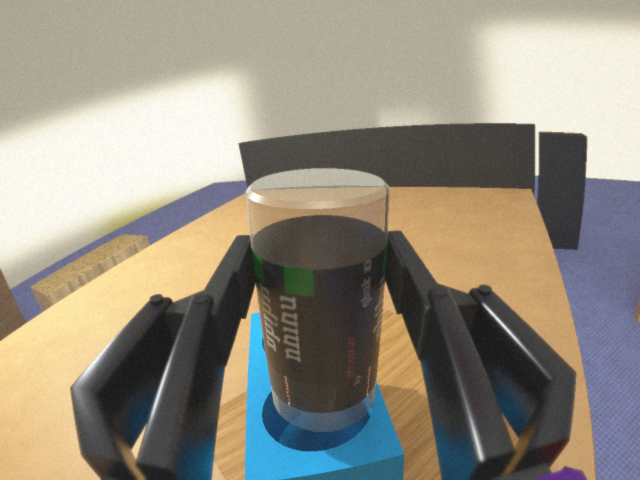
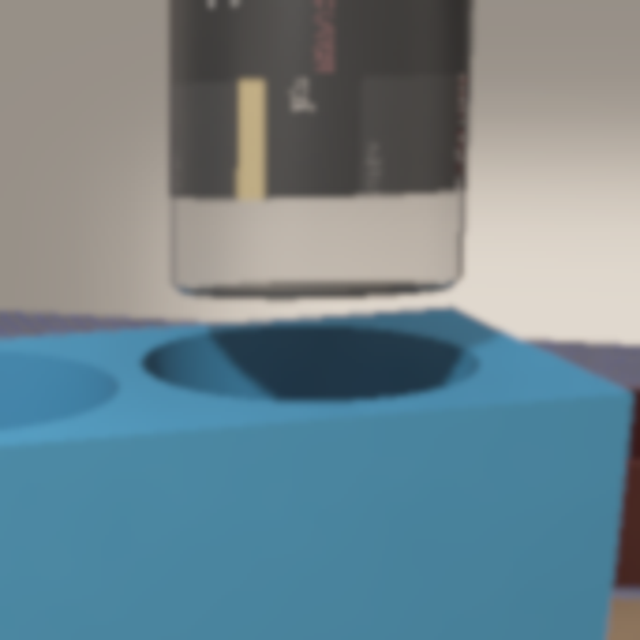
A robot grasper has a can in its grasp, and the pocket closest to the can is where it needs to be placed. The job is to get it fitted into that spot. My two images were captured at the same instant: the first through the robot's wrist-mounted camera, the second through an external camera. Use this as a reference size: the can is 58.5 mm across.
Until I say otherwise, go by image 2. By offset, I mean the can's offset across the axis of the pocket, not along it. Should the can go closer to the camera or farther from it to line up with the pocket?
Closer
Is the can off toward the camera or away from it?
away
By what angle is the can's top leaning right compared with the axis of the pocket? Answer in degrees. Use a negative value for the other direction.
-1.2
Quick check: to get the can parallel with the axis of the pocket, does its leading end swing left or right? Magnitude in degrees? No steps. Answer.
1.2 degrees left
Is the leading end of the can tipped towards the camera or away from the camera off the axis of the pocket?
towards
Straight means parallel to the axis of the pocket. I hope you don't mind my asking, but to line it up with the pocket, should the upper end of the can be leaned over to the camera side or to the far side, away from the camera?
Camera side
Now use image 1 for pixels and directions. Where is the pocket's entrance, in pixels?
(316, 406)
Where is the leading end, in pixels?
(323, 394)
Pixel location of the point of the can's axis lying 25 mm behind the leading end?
(322, 363)
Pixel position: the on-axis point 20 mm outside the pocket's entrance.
(310, 384)
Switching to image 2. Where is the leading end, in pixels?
(315, 289)
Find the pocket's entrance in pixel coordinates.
(308, 361)
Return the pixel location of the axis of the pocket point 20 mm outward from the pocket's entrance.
(312, 258)
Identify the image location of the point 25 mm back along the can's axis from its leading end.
(317, 158)
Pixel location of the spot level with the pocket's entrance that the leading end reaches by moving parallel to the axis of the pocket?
(312, 353)
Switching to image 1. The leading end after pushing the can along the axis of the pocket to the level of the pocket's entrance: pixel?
(326, 407)
